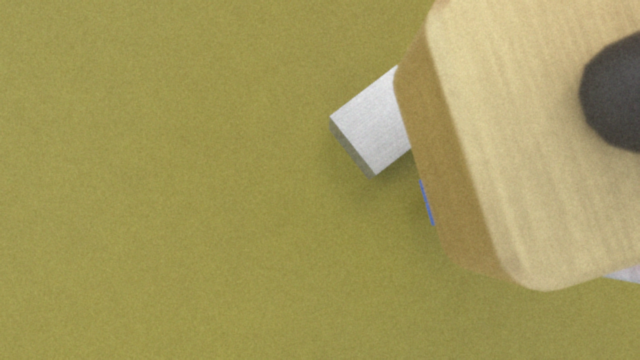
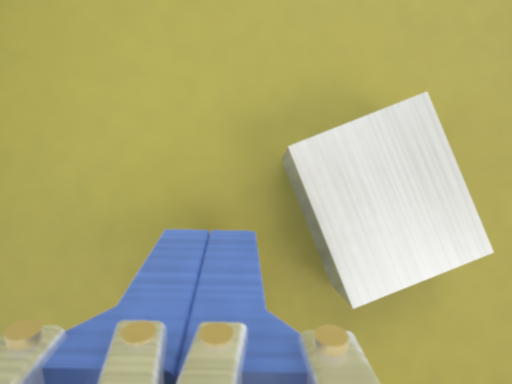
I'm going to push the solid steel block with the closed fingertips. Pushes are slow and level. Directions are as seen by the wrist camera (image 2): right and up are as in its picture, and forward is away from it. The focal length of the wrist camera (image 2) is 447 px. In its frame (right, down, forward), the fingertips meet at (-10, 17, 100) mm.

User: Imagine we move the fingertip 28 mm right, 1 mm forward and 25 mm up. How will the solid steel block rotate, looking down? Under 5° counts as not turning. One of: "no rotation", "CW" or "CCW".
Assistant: CW

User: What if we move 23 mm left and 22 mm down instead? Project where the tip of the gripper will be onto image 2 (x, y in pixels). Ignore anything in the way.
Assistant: (106, 366)

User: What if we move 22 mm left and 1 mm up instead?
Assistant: (111, 261)
